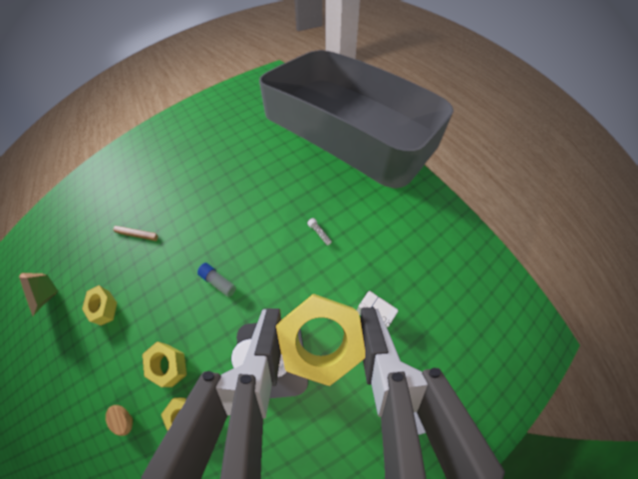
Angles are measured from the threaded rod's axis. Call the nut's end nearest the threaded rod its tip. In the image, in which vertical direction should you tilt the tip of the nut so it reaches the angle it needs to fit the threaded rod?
Down

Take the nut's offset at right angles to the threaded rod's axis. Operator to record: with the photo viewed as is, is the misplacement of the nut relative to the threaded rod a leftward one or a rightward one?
Rightward

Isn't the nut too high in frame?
Yes

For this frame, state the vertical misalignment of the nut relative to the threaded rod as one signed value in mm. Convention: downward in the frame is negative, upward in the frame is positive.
+14.6 mm
